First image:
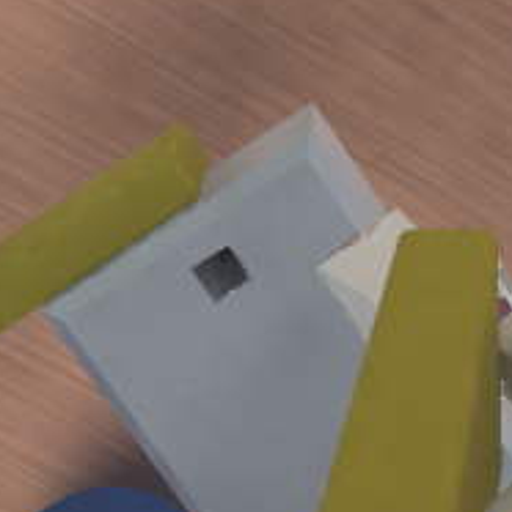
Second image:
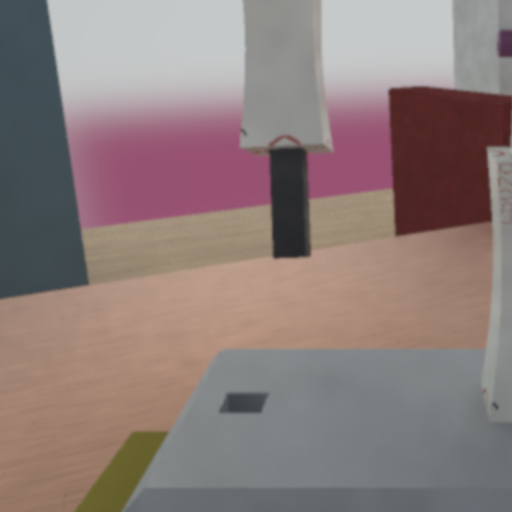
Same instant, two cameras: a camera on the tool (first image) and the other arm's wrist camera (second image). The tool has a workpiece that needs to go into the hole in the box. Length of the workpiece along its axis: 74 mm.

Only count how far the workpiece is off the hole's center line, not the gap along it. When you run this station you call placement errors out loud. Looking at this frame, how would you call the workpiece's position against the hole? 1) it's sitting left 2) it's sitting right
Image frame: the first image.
2
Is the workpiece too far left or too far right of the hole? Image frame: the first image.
right
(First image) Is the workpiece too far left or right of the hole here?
right
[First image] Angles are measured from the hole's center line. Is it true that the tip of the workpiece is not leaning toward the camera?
Yes
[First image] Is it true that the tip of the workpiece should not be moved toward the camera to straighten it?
No
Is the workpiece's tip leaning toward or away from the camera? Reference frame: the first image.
It's leaning away from the camera.
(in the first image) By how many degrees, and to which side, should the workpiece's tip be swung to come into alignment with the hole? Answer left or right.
10.9 degrees, right
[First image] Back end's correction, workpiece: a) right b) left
b
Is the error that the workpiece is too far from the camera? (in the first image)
No
